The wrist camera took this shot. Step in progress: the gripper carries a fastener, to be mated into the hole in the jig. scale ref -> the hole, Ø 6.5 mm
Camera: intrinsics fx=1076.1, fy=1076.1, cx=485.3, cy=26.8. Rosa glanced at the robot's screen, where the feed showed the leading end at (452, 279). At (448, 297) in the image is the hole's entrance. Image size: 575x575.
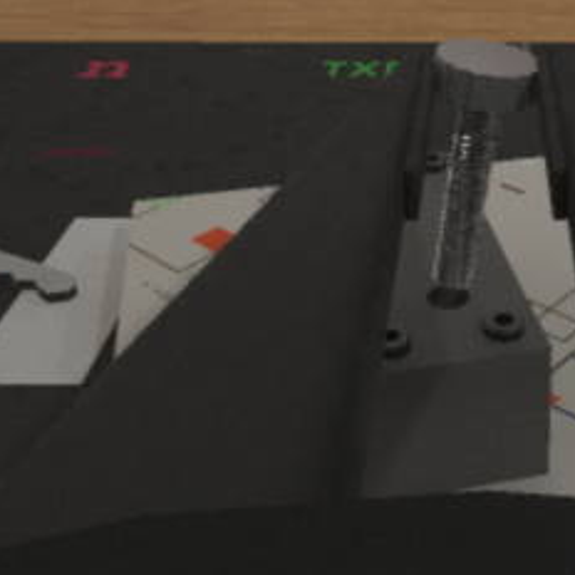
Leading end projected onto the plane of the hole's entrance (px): (452, 311)
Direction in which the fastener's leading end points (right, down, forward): [-0.15, 0.94, 0.31]
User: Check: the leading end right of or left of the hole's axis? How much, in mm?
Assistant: Right, 0.6 mm
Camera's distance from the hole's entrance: 16.6 cm
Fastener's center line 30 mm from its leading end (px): (483, 87)
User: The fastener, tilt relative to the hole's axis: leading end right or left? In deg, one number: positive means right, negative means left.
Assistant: -9
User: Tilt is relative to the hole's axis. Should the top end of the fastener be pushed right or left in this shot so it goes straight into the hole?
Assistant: Left.
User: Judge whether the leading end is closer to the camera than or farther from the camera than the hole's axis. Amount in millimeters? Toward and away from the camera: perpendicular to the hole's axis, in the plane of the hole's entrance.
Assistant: Closer, 3.7 mm
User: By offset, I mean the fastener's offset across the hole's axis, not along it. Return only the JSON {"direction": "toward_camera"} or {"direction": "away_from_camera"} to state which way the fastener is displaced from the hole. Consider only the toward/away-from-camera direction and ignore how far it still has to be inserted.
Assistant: {"direction": "toward_camera"}
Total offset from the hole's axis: 3.7 mm
